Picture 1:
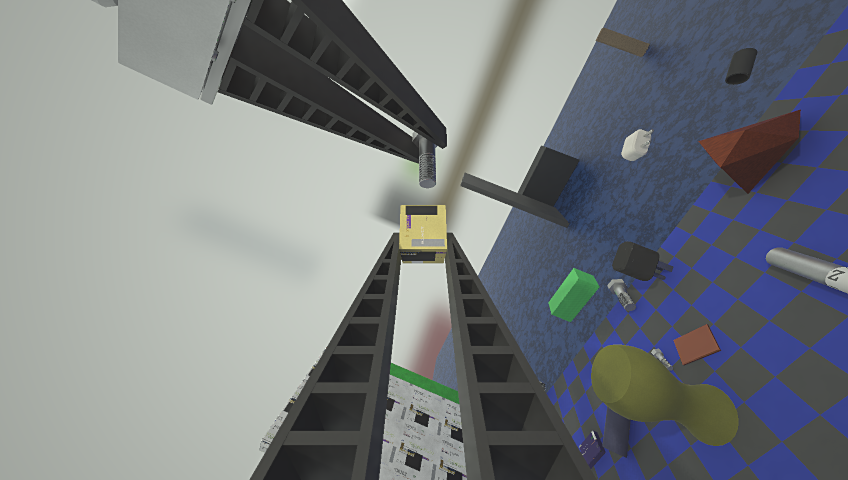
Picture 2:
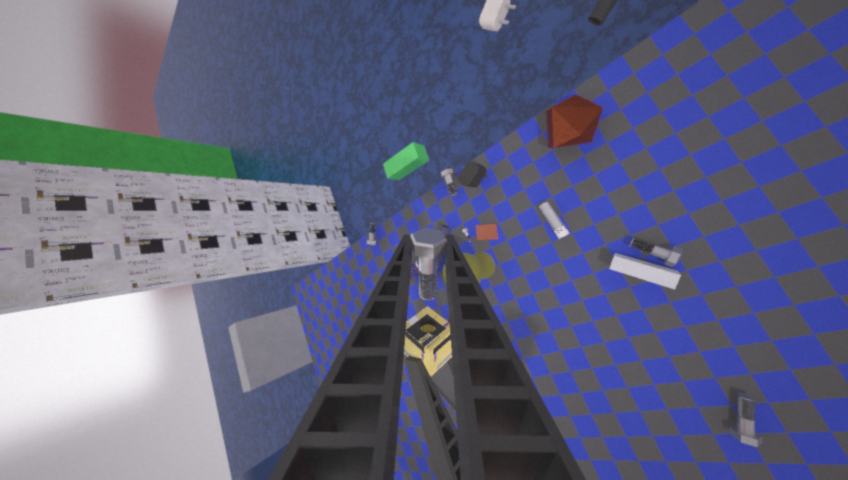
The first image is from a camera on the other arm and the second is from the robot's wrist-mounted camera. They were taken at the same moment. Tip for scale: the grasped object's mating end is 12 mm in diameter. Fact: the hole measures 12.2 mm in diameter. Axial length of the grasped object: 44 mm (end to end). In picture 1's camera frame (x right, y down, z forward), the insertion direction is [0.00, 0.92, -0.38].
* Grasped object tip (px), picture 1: (427, 184)
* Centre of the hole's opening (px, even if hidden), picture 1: (424, 215)
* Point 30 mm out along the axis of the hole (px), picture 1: (423, 175)
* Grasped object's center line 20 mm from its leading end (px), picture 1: (427, 159)
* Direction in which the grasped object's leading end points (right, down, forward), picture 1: [0.00, 0.92, -0.38]
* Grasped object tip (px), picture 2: (428, 294)
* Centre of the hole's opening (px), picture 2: (428, 324)
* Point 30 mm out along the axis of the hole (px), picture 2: (428, 291)
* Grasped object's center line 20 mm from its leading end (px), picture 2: (428, 269)
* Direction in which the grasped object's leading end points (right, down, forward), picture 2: [0.01, 0.86, 0.50]
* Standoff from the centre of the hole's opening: 25 mm
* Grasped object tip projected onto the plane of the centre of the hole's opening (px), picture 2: (427, 321)
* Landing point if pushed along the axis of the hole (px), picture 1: (427, 217)
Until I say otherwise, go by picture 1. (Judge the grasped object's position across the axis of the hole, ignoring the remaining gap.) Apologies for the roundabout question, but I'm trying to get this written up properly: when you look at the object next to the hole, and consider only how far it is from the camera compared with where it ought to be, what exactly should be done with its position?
Move it closer to the camera
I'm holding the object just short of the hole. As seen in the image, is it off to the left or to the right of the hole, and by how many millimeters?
To the right, 2 mm
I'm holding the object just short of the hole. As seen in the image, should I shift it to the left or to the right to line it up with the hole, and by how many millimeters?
To the left, 2 mm
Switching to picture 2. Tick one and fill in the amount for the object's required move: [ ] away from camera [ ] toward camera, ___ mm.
Toward camera, 3 mm
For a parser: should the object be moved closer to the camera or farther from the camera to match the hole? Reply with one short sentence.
It should be moved closer to the camera.
